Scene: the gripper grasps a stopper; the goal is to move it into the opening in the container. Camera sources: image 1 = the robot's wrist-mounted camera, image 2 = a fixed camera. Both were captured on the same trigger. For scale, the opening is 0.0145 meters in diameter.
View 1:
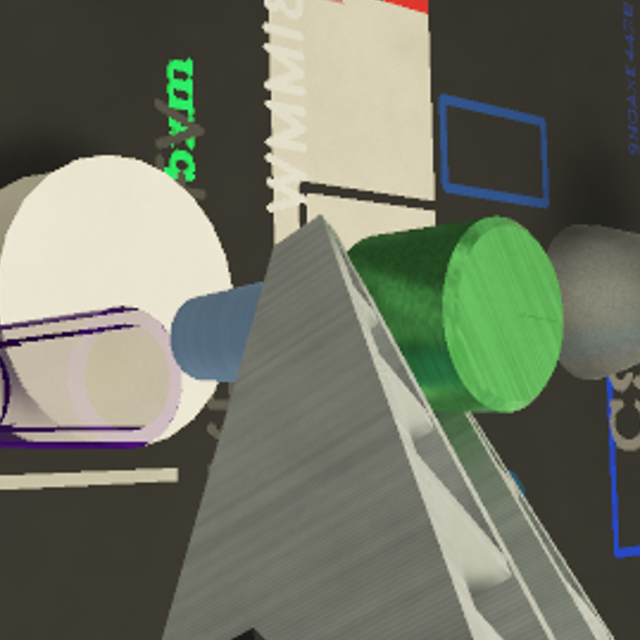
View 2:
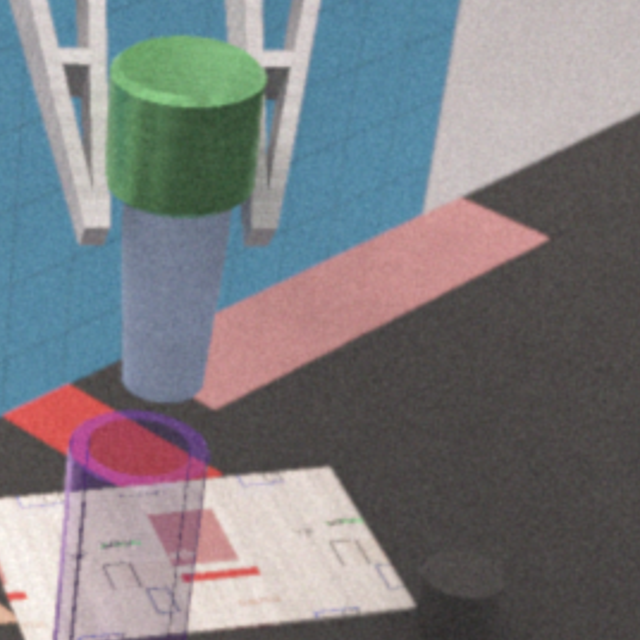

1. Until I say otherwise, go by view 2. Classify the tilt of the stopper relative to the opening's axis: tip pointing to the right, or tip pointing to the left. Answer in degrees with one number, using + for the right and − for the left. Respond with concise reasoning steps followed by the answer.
Tip at (163, 380)
30 mm back along its center line: (179, 181)
If it were straight, that would be at (185, 180)
The difference has a component of 6.1 px to the left
At about 7.9 px/mm, that's 6.1 / 7.9 = 0.8 mm
Its tail end leans asin(0.8 / 30) = 2° that way, so its tip points to the right
Final answer: +2
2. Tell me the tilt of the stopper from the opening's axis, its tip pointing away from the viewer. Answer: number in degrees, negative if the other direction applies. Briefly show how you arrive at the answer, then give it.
If it were straight, the stopper would be seen about 58° from end-on
It's seen about 58° from end-on
Its tail end leans 58 - 58 = 0°
Final answer: 0
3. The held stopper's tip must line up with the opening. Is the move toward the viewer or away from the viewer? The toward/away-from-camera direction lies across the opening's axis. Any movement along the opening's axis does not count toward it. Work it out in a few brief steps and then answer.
View 2: tip at (163, 380), opening at (139, 447)
View 1: tip at (202, 338), opening at (128, 377)
Let g be the gap along the axis, d the offset away from view 2's camera, and s the offset to the right in view 2
s ≈ 2.3 mm
In view 2 it looks 9.2 mm out along the axis: 0.84 g + 0.55 d = 9.2
In view 1 it looks 9.8 mm out along the axis: 0.6 g - 0.65 d - 0.47 s = 9.8
Solving: g = 13.7 mm, d = -4.1 mm
Final answer: away
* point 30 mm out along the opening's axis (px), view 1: (282, 366)
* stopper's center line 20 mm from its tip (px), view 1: (317, 329)
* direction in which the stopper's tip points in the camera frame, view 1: [-0.61, 0.05, 0.79]
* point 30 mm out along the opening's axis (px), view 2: (159, 258)
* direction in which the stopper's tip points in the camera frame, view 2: [-0.01, 0.81, 0.59]
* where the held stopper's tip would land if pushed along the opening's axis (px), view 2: (154, 464)
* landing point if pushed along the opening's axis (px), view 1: (137, 345)
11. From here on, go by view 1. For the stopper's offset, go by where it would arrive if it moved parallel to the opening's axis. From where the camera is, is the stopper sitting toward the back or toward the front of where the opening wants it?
back
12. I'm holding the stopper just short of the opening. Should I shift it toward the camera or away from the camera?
I should shift it toward the camera.
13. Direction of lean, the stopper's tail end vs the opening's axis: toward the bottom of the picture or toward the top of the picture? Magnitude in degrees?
1° down
